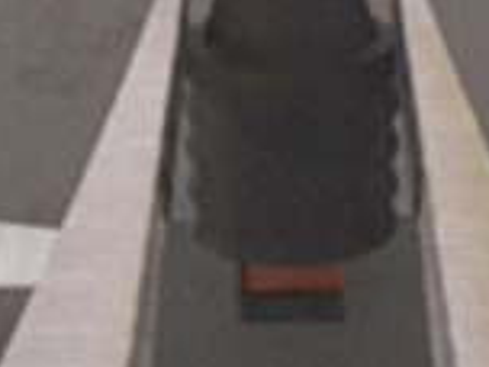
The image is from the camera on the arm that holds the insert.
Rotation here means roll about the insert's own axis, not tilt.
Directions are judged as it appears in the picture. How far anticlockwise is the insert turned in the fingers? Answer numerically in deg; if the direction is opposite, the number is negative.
0
